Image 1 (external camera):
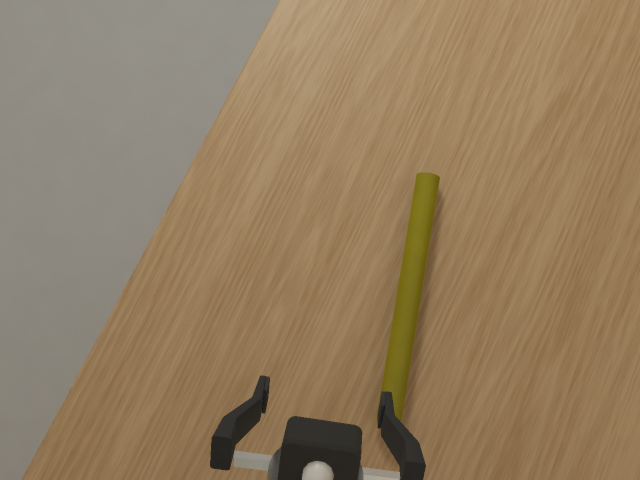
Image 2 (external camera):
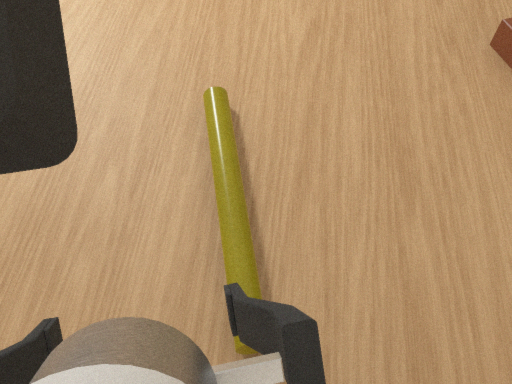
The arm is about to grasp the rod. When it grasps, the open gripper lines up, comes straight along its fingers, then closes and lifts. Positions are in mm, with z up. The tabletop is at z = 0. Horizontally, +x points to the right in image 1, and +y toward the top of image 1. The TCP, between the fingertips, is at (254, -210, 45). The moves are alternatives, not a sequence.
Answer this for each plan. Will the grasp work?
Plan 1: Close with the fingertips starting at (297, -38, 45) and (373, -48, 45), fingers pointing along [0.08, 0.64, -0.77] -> No.
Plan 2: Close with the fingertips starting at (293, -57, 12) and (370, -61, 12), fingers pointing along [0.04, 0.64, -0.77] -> Yes.
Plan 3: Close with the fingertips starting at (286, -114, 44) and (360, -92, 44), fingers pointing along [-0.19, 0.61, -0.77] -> No.
